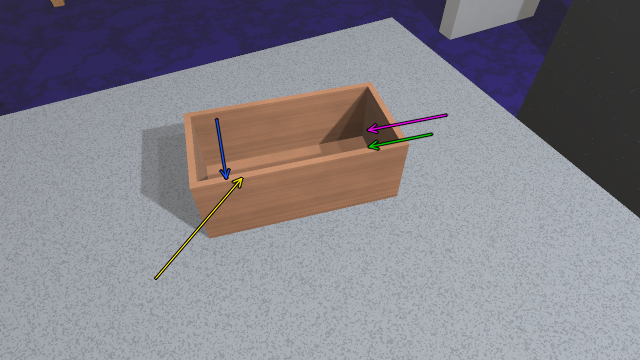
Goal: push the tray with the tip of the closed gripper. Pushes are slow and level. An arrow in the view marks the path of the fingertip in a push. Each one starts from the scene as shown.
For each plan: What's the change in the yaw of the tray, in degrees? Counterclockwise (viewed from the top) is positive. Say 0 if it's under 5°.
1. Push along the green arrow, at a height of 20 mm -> 0
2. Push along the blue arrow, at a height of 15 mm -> 32
